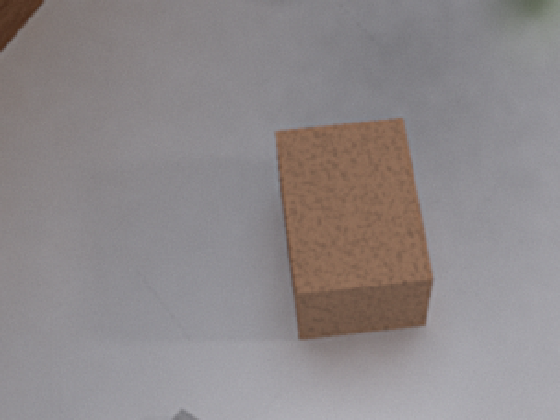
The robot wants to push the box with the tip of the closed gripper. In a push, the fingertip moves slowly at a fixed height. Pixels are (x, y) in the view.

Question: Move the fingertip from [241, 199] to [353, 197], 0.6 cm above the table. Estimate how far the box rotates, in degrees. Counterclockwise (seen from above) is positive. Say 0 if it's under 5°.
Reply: -37
